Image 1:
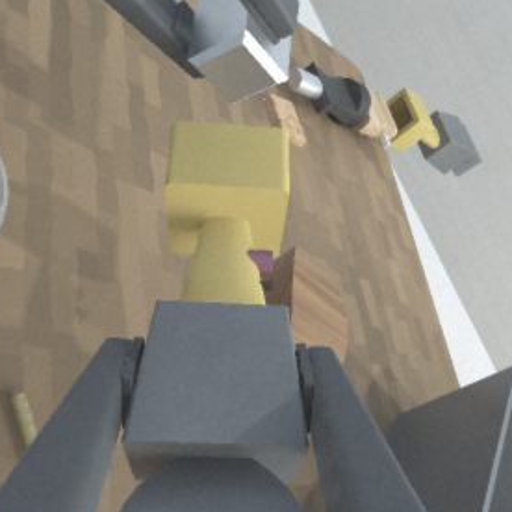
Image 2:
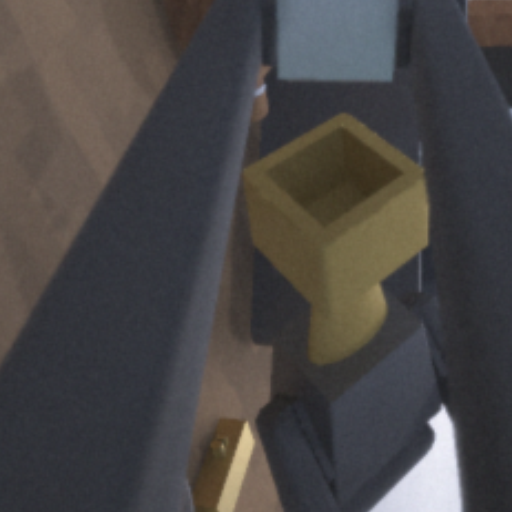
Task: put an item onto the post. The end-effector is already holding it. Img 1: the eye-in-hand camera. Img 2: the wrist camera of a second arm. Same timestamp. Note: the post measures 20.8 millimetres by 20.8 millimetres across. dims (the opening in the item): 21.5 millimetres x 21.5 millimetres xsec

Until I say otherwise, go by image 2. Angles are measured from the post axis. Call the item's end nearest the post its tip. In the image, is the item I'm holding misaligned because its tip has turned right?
No
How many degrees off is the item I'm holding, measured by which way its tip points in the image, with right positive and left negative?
-5°
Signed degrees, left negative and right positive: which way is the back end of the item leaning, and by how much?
+5°
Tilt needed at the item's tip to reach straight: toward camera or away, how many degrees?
Toward, 2°
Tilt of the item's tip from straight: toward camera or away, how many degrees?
Away, 2°
